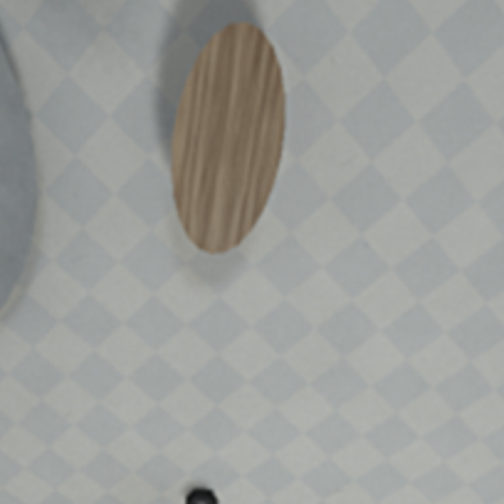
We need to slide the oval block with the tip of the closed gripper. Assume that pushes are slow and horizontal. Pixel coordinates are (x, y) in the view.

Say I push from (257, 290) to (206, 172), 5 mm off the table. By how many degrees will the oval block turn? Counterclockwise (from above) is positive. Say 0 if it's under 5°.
-25
